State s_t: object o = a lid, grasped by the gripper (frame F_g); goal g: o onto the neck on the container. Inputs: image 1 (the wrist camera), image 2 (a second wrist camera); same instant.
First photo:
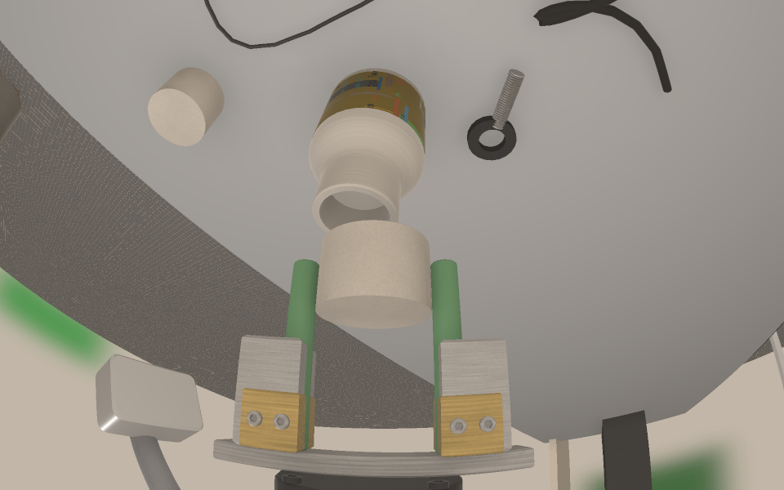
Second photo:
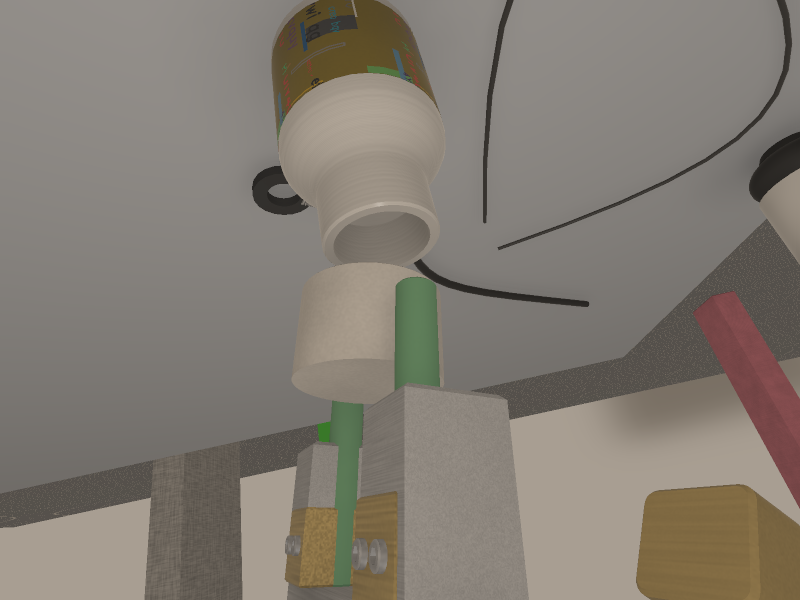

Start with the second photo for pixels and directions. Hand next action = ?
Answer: Tilt the lid's back end 10.9 degrees to the right, pivoting on its leading end. Move the lid 6 mm to the right and 7 mm nearer to the camera. Then slide it straight on.
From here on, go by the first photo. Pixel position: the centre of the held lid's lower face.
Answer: (375, 247)
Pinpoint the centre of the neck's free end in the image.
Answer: (354, 217)
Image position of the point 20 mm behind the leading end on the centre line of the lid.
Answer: (373, 302)
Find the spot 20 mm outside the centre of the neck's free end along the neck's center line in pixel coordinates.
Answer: (345, 261)
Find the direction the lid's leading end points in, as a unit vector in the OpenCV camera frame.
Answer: [0.00, -0.89, 0.46]
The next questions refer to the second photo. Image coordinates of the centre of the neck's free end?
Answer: (382, 243)
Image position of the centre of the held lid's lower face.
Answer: (371, 298)
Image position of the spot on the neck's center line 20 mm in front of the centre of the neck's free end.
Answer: (395, 308)
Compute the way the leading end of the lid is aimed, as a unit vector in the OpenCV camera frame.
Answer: [0.00, -0.89, 0.46]
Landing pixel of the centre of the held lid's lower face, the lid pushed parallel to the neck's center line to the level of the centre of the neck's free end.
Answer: (365, 261)
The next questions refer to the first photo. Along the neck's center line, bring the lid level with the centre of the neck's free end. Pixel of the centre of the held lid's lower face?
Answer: (379, 221)
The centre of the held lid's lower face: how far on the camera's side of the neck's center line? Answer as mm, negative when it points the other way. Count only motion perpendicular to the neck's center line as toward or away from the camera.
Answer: 0
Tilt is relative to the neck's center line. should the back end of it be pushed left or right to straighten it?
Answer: left
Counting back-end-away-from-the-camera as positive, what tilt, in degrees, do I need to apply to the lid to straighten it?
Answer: -9.3 degrees
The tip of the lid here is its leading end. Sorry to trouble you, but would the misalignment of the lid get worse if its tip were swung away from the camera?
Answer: No
